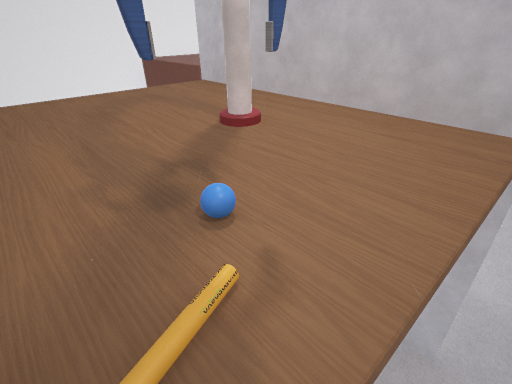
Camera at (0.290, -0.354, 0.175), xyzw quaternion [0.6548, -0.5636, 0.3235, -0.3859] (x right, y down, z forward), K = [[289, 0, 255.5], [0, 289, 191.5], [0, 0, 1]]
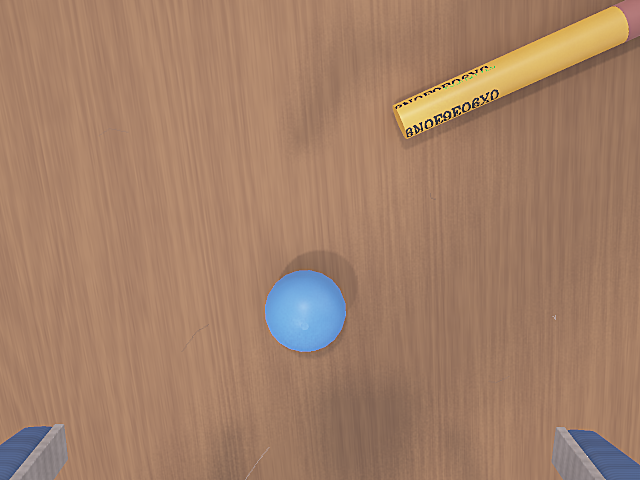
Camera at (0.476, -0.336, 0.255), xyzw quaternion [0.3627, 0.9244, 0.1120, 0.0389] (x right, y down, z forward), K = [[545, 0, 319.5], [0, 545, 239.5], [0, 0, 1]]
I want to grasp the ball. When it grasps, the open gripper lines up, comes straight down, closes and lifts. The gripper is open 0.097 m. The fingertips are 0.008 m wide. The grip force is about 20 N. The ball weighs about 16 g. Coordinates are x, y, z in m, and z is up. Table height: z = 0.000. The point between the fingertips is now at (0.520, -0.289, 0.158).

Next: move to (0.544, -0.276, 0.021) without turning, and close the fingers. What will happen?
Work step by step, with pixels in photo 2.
Open fingertips: (187, 312) and (400, 313)
Their height above the table: 0.021 m
Way in: clear.
The fingers overlap it by 0.016 m from their tips.
Width at the pads: 0.035 m
Once gripped, the pads press on it about 10° from head-on.
Weight: about 16 g
Center of mass: (305, 310), 0.000 m horizontally from the middle of where it's gripped
The pads can hold that.
Answer: It's held firmly, and lifts cleanly.

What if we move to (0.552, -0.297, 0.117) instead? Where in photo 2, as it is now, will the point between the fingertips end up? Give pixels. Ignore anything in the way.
(209, 404)

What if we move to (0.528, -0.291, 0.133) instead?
(282, 392)
